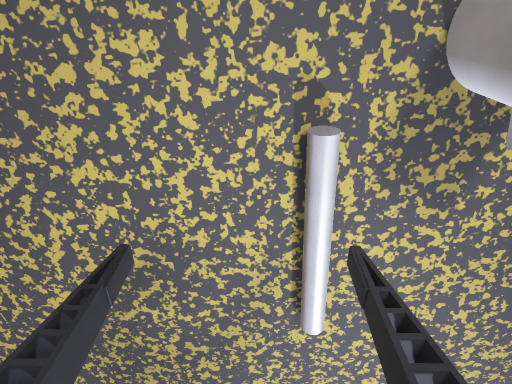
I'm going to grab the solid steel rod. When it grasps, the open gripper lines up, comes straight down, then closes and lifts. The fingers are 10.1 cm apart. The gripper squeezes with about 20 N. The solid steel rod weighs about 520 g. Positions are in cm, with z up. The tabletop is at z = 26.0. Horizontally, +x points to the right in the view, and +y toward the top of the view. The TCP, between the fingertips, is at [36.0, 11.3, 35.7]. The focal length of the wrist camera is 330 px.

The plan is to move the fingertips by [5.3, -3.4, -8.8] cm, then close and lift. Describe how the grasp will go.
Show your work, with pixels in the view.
Open fingertips: [250, 213] and [385, 214]
Their height above the table: 0.9 cm
Way in: clear.
The fingers overlap it by 1.3 cm from their tips.
Width at the pads: 2.1 cm
Once gripped, the pads press on it head-on.
Weight: about 520 g
Center of mass: [317, 244], 2.7 cm horizontally from the middle of where it's gripped
The pads can hold that.
Answer: It's held firmly, and lifts cleanly.
